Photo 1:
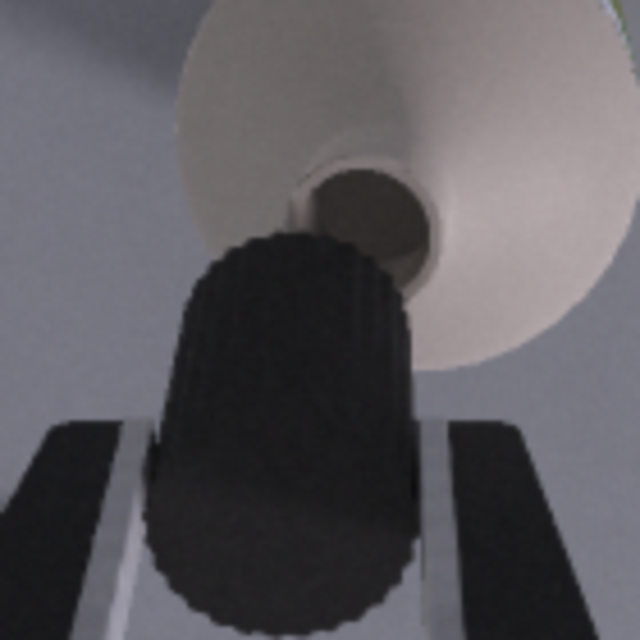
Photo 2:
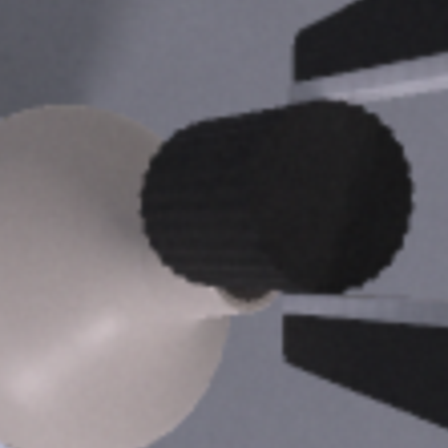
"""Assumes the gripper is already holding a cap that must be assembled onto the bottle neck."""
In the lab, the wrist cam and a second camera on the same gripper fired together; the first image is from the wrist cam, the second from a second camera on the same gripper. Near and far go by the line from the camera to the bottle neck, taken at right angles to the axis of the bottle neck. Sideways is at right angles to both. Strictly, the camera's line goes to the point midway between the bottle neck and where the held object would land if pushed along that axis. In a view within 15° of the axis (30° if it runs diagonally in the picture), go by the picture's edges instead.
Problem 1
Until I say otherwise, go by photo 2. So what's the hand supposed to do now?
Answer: Tilt the cap's tail end 5° toward the top of the picture and 13° away from the viewer, pivoting on its leading end. Move the cap 6.7 mm toward the bottom of the picture and 6.6 mm away from the viewer. Then push it straight on.
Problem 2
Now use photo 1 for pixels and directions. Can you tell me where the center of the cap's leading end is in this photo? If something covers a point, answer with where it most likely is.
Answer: (296, 333)
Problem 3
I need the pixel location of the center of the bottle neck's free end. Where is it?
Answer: (363, 235)
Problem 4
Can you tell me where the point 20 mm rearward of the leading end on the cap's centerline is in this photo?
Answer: (284, 481)
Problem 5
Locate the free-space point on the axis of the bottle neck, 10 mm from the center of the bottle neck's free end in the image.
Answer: (347, 271)
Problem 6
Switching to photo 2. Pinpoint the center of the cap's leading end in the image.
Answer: (214, 203)
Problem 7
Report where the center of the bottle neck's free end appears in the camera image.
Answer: (245, 253)
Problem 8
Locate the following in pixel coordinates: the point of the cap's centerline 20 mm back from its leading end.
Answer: (307, 198)
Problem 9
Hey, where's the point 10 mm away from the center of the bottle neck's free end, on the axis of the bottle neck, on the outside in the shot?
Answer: (302, 243)
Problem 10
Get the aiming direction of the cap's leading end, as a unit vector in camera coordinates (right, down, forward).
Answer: [-0.36, -0.05, 0.93]
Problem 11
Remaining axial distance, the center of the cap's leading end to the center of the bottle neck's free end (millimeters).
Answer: 3.8 mm
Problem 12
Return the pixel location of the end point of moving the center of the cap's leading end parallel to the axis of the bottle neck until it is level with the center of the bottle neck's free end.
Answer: (194, 208)
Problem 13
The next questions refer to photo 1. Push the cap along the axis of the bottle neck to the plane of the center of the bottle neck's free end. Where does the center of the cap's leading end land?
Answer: (303, 317)
